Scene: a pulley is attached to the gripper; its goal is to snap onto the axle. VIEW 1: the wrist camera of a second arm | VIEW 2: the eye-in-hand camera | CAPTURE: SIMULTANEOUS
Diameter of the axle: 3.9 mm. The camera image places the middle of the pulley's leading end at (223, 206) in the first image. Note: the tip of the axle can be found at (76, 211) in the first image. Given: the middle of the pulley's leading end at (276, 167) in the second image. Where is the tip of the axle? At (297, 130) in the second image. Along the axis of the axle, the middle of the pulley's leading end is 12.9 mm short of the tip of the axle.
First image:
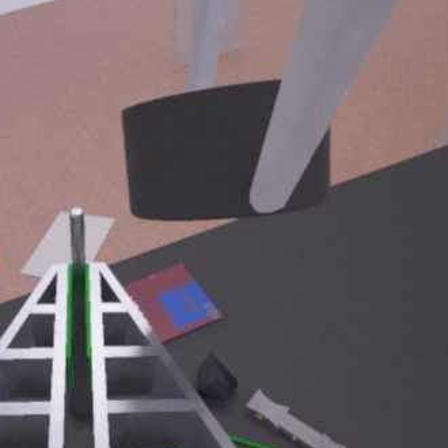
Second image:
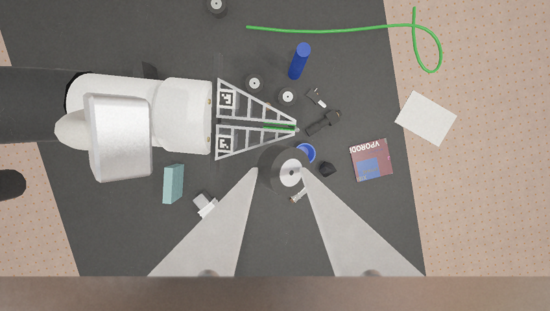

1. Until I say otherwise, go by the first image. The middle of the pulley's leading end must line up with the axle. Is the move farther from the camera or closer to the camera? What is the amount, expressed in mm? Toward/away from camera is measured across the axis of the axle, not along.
10.2 mm farther
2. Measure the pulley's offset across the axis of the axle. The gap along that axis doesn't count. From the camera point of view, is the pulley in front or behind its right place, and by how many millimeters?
In front, 10.2 mm
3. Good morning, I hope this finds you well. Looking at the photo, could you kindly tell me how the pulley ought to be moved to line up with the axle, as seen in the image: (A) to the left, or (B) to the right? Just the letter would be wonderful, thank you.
A
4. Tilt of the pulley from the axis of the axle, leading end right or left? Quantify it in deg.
10° right
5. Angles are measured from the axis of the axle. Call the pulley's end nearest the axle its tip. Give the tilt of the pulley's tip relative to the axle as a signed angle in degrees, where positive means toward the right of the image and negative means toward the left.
+10°
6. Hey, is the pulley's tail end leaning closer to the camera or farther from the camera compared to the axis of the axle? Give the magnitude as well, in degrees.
32° farther
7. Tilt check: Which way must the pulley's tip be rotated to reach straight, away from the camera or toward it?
The tip must be rotated 32° away from the camera.
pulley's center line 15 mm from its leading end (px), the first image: (220, 133)
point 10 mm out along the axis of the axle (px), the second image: (298, 131)
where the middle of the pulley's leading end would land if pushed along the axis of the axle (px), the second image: (276, 162)
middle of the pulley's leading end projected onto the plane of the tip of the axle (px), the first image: (212, 251)
